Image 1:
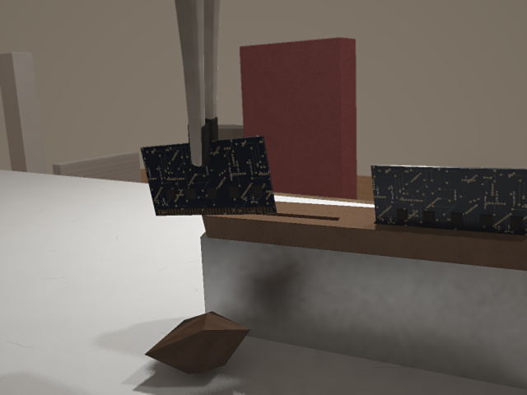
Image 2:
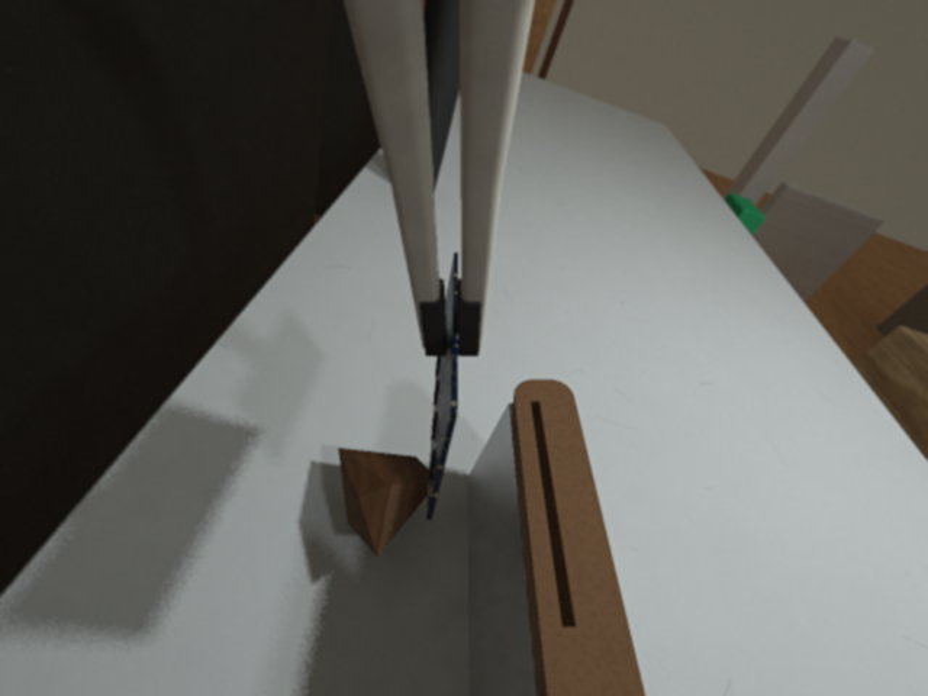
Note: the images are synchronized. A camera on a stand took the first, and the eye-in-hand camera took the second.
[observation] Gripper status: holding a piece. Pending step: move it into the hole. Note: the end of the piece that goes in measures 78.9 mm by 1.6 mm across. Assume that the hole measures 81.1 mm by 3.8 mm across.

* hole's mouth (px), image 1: [275, 214]
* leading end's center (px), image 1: [212, 214]
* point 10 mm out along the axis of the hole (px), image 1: [272, 199]
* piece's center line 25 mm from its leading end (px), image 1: [203, 170]
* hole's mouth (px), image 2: [548, 491]
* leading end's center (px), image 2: [435, 413]
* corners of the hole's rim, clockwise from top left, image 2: [530, 400], [539, 400], [576, 626], [562, 626]
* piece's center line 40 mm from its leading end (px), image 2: [454, 315]
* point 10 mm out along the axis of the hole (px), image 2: [552, 475]
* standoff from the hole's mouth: 20 mm
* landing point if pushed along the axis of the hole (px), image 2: [437, 448]
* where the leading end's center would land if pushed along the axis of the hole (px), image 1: [220, 245]
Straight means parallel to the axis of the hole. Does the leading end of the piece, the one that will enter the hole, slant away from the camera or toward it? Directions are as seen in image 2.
toward
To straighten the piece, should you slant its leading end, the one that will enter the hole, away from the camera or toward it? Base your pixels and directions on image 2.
away
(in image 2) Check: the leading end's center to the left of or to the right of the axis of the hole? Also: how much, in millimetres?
left, 40 mm
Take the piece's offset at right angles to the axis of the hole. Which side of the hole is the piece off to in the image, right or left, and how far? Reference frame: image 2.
Left, 40 mm
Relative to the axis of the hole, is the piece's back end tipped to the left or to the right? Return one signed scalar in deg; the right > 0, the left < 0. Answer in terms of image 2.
+10
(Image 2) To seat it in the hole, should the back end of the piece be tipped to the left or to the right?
left
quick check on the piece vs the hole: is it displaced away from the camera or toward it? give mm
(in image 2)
away from the camera, 13 mm
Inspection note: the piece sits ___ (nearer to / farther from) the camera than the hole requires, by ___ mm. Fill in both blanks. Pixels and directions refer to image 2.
Farther from, 13 mm
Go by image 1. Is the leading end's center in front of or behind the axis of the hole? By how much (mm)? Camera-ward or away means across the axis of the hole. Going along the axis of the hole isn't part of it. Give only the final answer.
in front, 23 mm
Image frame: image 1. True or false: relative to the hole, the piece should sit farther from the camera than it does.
True
